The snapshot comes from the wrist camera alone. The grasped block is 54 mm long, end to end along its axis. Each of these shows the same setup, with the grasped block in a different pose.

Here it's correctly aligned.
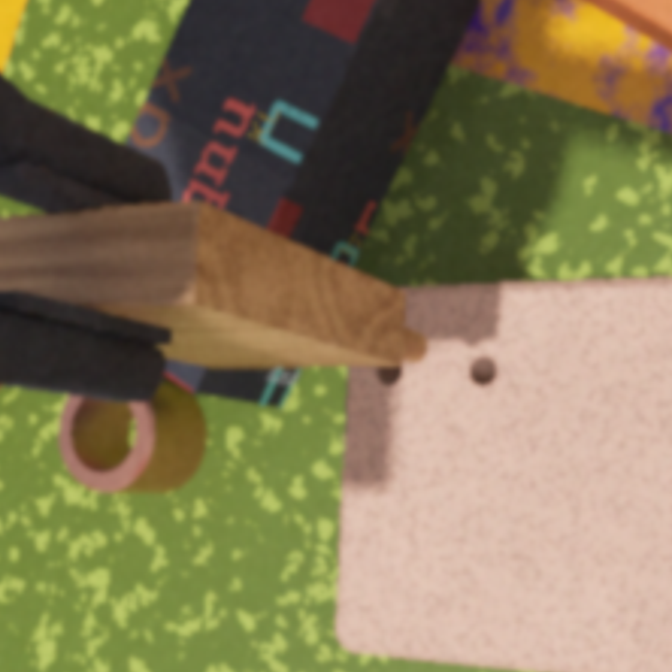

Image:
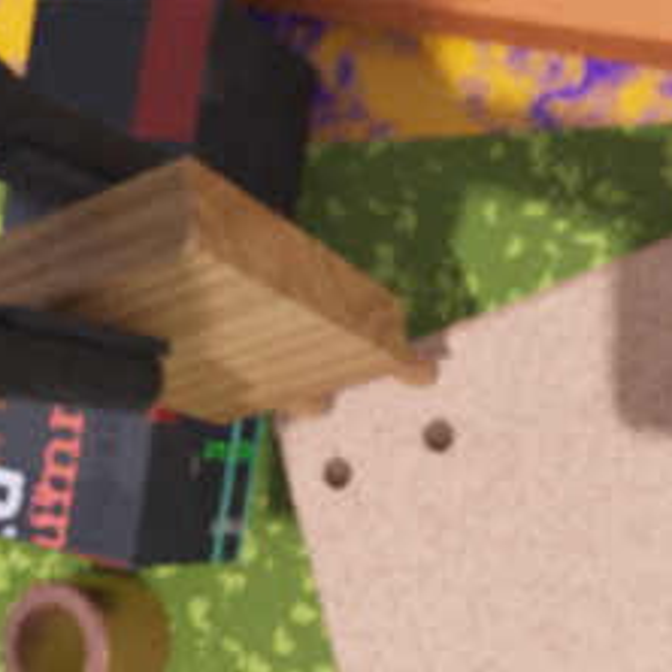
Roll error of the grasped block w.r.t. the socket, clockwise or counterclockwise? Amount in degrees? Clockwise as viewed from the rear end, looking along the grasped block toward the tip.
clockwise, 4 deg
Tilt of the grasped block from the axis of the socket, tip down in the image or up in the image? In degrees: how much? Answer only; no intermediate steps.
down, 7 deg
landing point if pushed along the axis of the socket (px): (376, 392)

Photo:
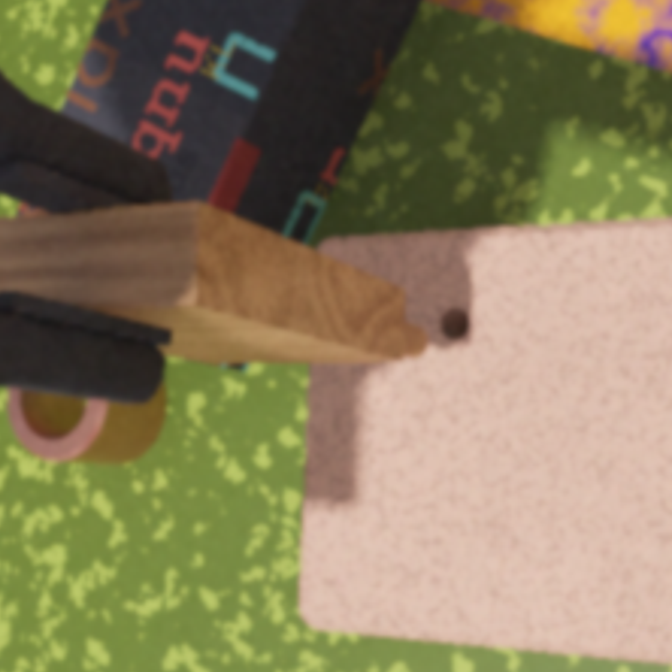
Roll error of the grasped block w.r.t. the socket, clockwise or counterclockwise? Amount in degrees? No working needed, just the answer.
0 deg
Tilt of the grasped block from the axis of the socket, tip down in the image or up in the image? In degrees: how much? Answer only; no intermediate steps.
up, 1 deg
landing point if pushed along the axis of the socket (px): (398, 355)

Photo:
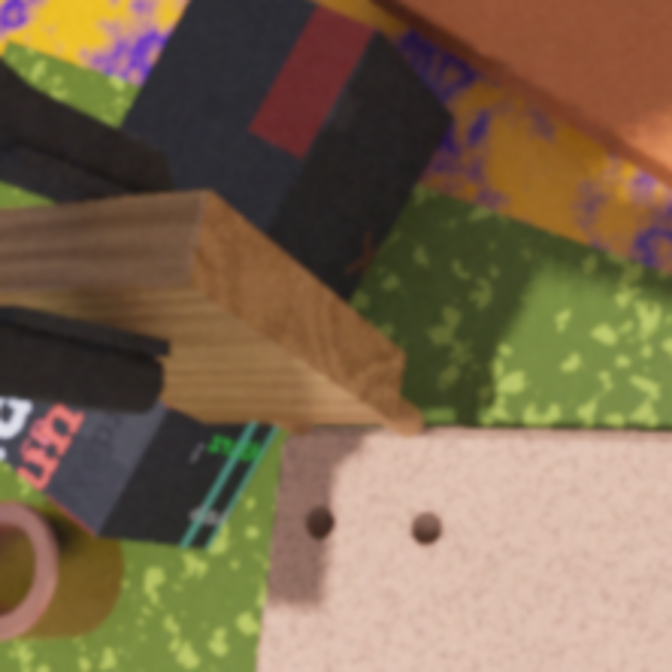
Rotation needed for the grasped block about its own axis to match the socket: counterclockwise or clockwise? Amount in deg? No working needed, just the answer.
0 deg
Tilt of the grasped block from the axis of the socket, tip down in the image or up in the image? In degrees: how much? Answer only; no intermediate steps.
down, 7 deg
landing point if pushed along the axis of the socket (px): (370, 429)

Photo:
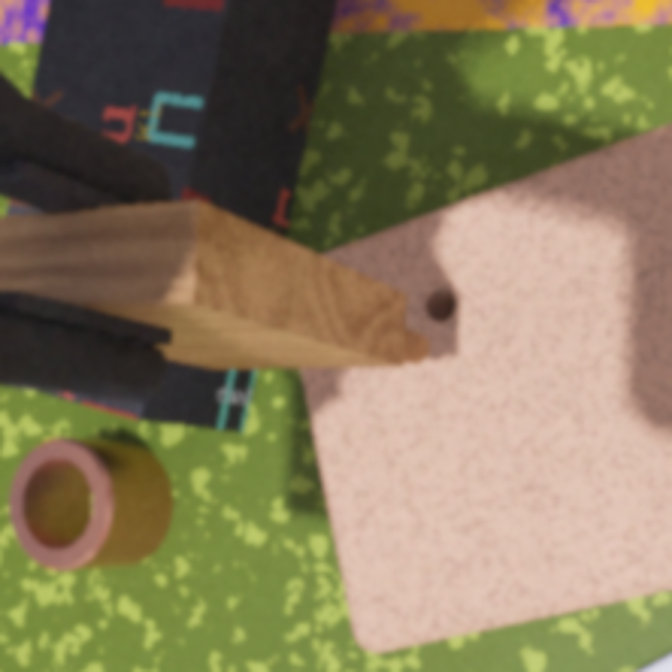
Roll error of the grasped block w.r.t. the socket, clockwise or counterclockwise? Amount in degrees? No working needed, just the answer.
clockwise, 16 deg
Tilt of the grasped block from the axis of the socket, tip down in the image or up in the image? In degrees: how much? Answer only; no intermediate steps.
0 deg
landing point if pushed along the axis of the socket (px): (391, 359)

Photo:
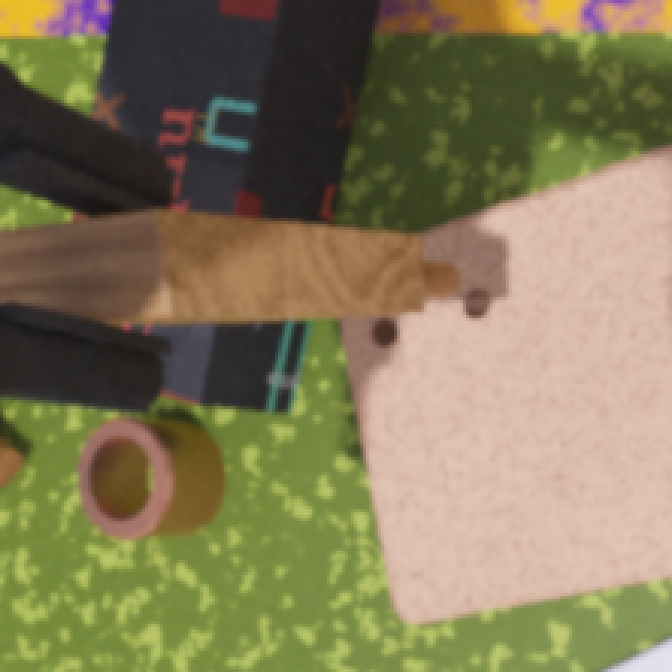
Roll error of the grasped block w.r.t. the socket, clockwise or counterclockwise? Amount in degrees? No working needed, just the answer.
clockwise, 14 deg
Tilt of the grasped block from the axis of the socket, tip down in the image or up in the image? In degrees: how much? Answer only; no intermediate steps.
up, 11 deg
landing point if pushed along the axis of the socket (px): (464, 306)
